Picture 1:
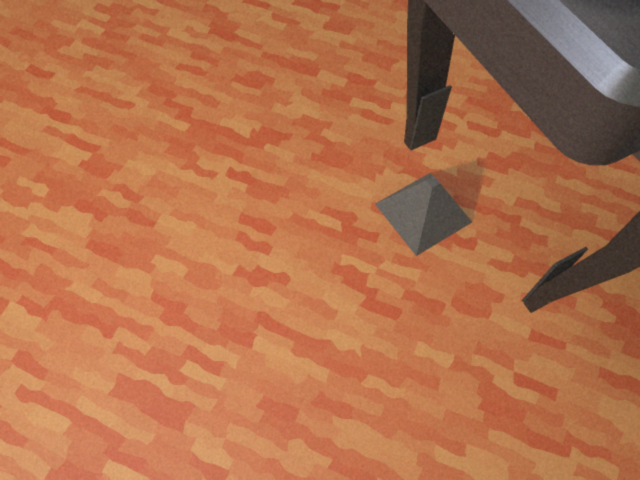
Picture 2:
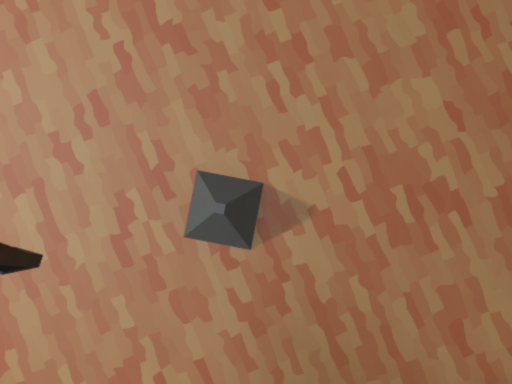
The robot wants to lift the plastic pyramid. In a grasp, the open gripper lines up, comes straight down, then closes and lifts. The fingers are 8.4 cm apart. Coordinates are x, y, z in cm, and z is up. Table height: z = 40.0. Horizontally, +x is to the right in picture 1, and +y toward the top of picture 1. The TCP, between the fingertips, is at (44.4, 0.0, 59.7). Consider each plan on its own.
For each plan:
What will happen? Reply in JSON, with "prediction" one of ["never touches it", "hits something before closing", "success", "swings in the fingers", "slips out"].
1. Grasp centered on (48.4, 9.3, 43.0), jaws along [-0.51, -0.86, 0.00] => {"prediction": "never touches it"}
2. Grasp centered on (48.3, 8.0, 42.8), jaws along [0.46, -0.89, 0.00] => {"prediction": "hits something before closing"}
